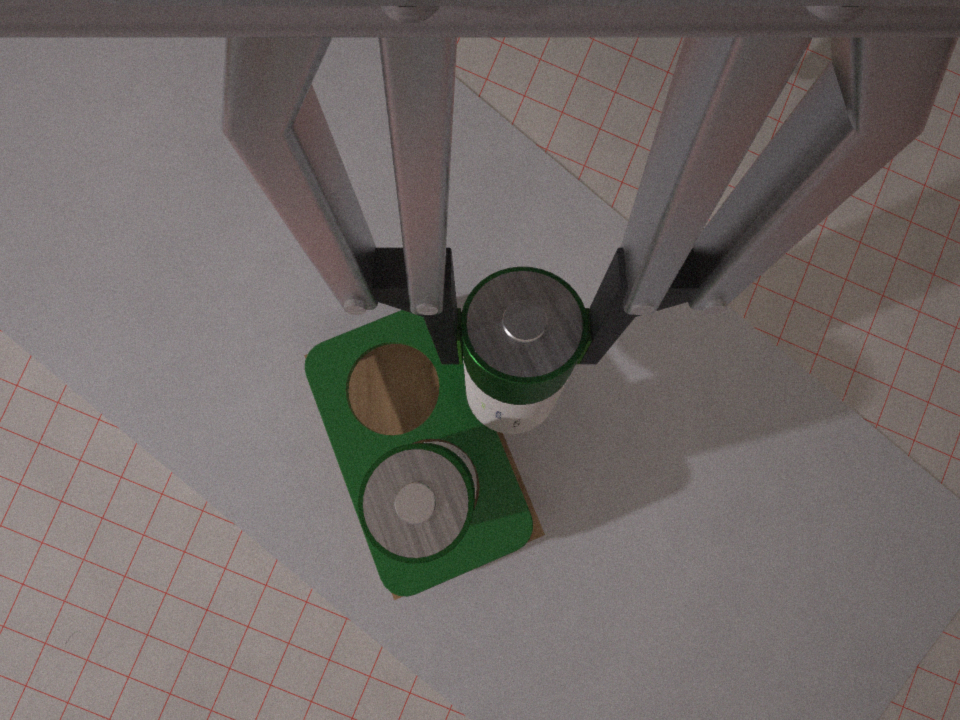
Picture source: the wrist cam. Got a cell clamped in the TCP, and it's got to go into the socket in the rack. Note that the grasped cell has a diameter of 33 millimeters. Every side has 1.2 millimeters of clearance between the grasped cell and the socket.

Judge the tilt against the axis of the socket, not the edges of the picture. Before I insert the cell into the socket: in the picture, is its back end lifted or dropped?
Lifted
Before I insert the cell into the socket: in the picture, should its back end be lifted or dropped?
Dropped
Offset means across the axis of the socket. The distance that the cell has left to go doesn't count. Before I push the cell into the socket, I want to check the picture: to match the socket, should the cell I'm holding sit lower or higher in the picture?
higher
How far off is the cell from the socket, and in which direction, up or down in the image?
1.1 mm down
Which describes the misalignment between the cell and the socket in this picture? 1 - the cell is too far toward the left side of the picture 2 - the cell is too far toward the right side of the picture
2
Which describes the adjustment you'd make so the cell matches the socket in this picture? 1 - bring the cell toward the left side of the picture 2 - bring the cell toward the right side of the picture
1
